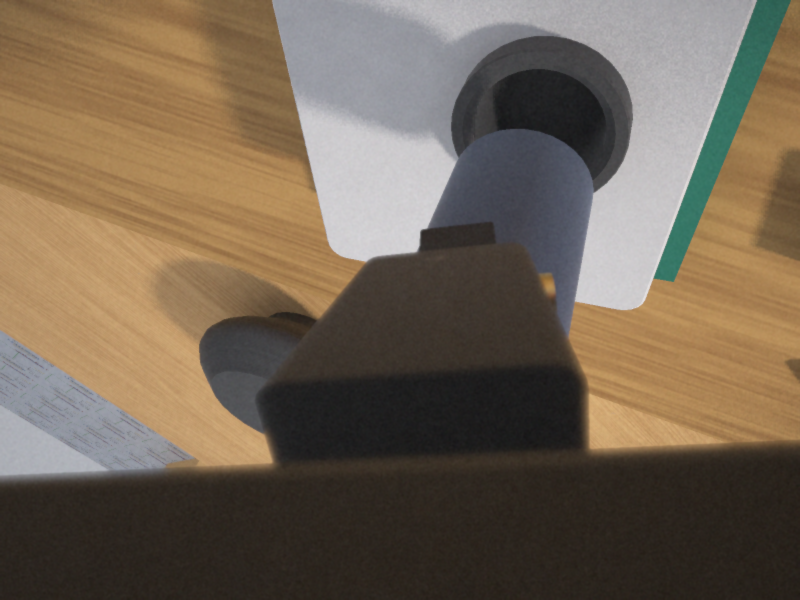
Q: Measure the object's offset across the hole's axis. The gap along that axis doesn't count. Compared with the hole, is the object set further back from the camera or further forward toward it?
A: Further back
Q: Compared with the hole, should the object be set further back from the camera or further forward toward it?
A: Further forward
